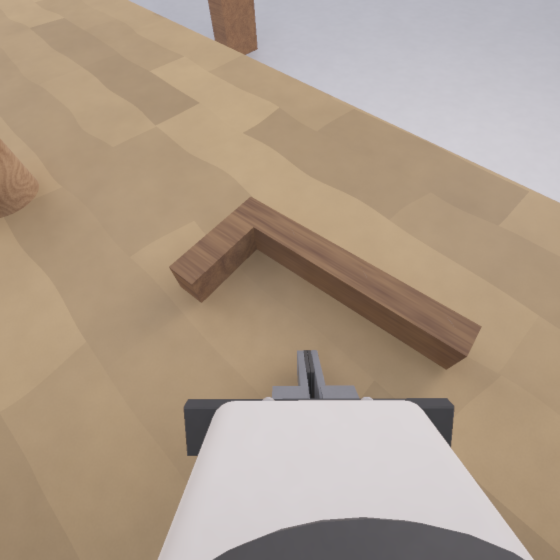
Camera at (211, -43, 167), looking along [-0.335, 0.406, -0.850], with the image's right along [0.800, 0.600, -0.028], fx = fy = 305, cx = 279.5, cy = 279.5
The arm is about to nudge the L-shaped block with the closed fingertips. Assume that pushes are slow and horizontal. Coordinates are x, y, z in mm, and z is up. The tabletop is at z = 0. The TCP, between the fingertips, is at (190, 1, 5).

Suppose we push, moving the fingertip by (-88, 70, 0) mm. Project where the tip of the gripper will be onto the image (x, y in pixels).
(260, 212)

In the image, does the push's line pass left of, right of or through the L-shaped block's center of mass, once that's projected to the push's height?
Left of it

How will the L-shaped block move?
It slides, and turns clockwise by about 15° (seen from above).
